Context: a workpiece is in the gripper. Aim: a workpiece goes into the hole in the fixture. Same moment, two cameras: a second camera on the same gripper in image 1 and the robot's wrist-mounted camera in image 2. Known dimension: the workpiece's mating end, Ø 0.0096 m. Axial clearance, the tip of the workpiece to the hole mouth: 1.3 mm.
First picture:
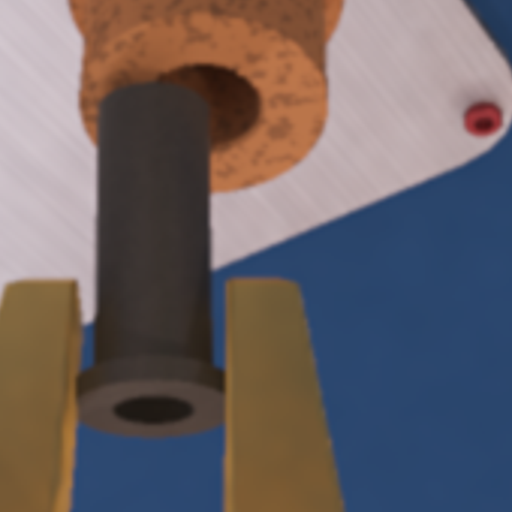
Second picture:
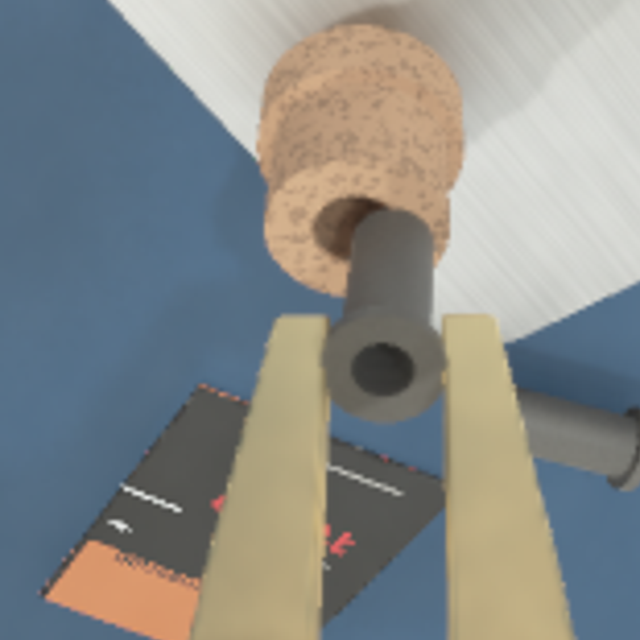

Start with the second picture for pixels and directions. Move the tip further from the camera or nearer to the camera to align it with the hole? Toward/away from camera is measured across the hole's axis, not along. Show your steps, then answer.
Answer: The second picture: tip at (393, 245), hole at (356, 231)
The first picture: tip at (153, 112), hole at (203, 109)
Let g be the gap along the axis, d the offset away from the second picture's camera, and s the offset to the right in the second picture
s ≈ 4.3 mm
In the second picture it looks 1.4 mm out along the axis: 0.66 g + 0.75 d - 0.01 s = 1.4
In the first picture it looks 0.3 mm out along the axis: 0.7 g - 0.71 d - 0.02 s = 0.3
Solving: g = 1.3 mm, d = 0.8 mm
Final answer: nearer
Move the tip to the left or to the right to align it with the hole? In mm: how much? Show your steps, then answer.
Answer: Tip at (393, 245), hole at (356, 231)
Gap along the axis ≈ 1.3 mm
Pushed straight in, it lands at (393, 237)
Its miss has a component of 37.0 px to the right
Scale that way ≈ 8.63 px/mm
Offset = 37.0 / 8.63 = 4.3 mm
Final answer: left, 4.3 mm
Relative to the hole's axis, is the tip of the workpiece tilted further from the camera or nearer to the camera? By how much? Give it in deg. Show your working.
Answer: Tip at (393, 245)
20 mm back along its center line: (385, 334)
If it were straight, that would be at (391, 370)
The difference has a component of 32.0 px nearer to the camera
At about 6.55 px/mm, that's 32.0 / 6.55 = 4.9 mm
Its rear end leans asin(4.9 / 20) = 14° that way, so its tip points further from the camera
Final answer: further, 14°
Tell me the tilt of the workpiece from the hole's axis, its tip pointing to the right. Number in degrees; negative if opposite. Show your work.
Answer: Tip at (393, 245)
20 mm back along its center line: (385, 334)
If it were straight, that would be at (391, 370)
The difference has a component of 6.8 px to the left
At about 9.51 px/mm, that's 6.8 / 9.51 = 0.7 mm
Its rear end leans asin(0.7 / 20) = 2° that way, so its tip points to the right
Final answer: 2
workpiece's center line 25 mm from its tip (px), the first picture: (153, 385)
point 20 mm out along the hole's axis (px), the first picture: (200, 289)
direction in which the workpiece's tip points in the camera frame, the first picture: [-0.02, -0.92, 0.39]
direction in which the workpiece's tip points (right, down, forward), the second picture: [-0.02, -0.30, 0.95]
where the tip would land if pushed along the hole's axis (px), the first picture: (154, 100)
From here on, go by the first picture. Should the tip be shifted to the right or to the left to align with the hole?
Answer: right
